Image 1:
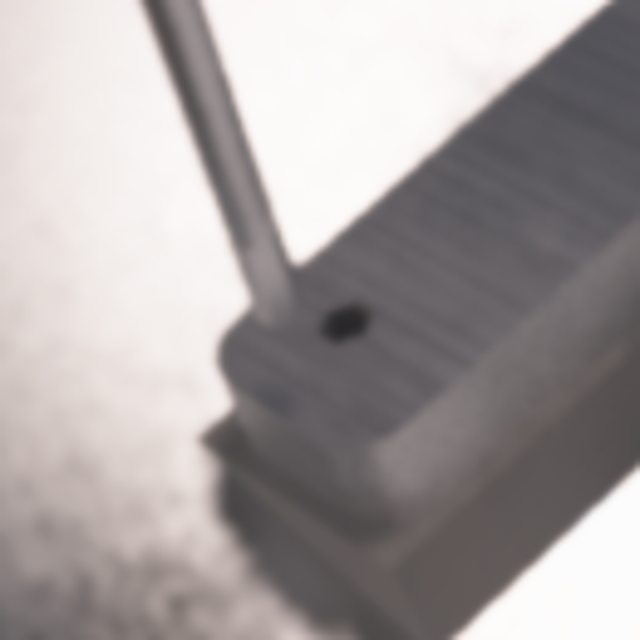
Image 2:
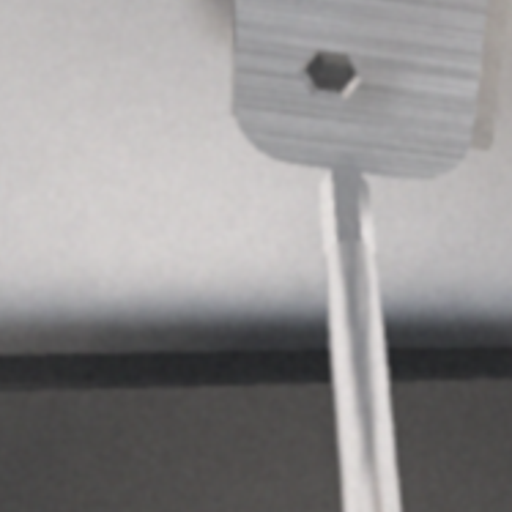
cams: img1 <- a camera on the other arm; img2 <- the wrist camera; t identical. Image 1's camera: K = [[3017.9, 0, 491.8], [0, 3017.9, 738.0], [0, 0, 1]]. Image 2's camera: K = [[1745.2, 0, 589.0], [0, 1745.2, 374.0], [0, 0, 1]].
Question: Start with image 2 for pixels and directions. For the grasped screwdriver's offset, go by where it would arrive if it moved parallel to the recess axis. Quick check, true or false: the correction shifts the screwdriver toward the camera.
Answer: True

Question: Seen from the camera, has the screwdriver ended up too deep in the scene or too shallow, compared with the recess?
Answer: Too deep

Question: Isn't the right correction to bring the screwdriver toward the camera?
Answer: Yes

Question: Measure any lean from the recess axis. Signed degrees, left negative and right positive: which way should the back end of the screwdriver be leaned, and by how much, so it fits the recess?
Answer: -11°

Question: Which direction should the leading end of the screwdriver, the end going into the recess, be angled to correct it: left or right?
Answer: right

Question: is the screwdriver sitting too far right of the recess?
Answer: yes

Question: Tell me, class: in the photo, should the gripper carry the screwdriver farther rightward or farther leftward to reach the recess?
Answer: It should carry it farther leftward.

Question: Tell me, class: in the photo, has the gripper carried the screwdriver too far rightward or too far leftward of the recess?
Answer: It has carried it too far rightward.
